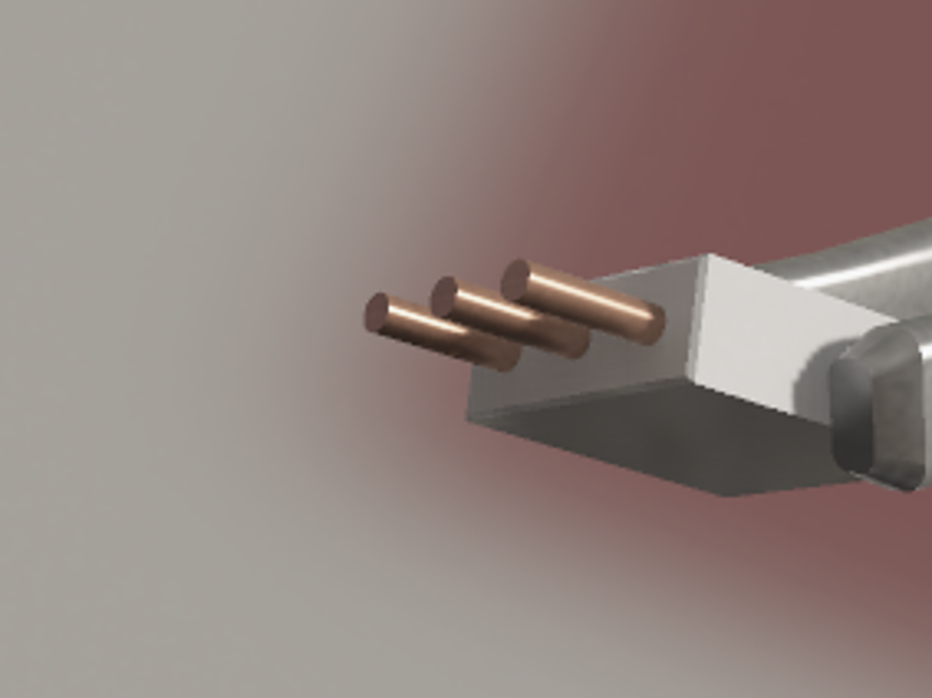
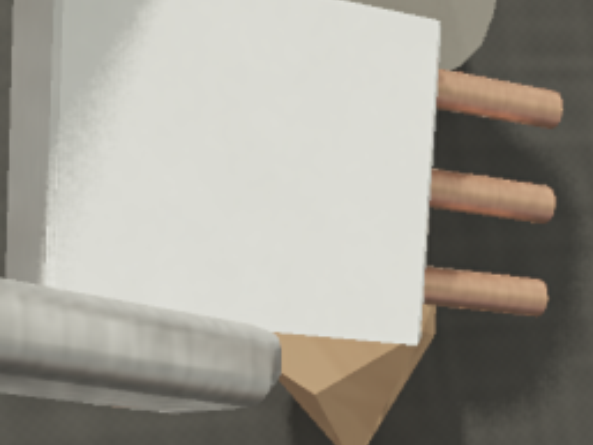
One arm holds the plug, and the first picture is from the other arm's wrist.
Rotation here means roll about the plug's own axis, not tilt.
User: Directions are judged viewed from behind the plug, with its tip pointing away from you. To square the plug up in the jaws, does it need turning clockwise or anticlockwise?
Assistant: anticlockwise
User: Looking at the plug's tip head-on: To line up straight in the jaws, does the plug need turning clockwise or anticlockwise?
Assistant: clockwise
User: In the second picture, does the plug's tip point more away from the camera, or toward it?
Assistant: away
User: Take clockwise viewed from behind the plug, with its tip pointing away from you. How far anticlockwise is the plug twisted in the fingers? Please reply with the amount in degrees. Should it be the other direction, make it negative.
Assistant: -12
